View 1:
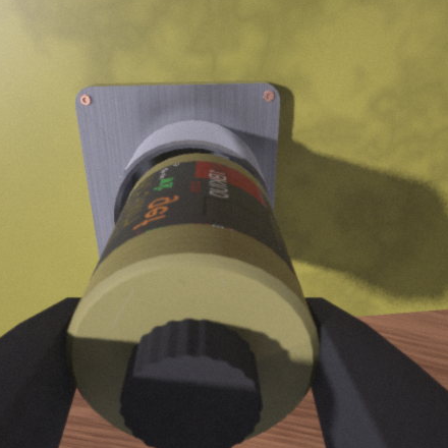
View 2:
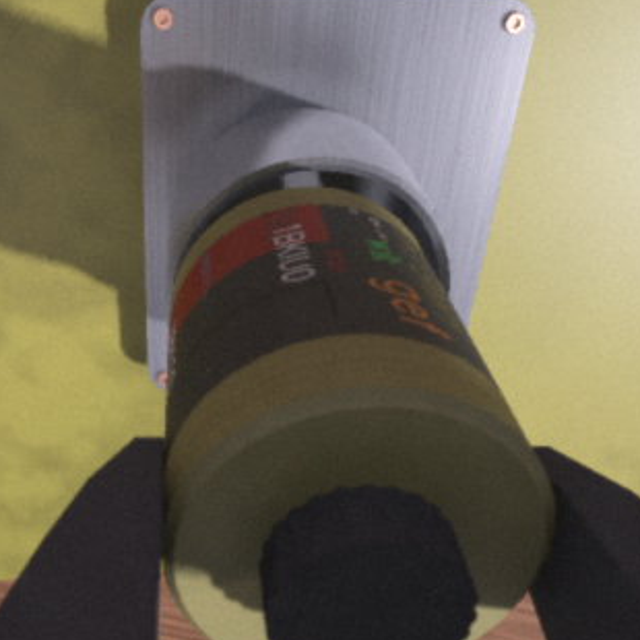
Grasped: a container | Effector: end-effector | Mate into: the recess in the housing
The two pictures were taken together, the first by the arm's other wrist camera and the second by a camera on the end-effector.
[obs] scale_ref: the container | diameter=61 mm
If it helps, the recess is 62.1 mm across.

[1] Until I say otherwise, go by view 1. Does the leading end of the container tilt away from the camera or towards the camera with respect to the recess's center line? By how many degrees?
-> 0.0 deg
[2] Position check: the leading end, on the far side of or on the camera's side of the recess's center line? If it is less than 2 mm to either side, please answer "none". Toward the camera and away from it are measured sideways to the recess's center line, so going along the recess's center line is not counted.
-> none
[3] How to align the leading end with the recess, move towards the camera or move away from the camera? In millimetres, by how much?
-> away, 0.6 mm
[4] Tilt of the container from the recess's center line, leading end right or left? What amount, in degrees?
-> 0.0 deg
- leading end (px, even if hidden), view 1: [198, 224]
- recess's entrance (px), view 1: [191, 222]
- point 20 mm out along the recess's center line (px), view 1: [190, 243]
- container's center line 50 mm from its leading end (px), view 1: [195, 290]
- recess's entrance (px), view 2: [309, 303]
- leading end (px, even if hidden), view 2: [299, 312]
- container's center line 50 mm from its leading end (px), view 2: [327, 433]
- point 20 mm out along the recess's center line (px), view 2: [320, 344]
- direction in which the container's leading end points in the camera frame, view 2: [0.00, -0.59, 0.81]
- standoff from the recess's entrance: 3.9 mm
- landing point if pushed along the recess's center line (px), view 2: [297, 304]
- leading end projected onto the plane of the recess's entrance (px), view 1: [198, 221]
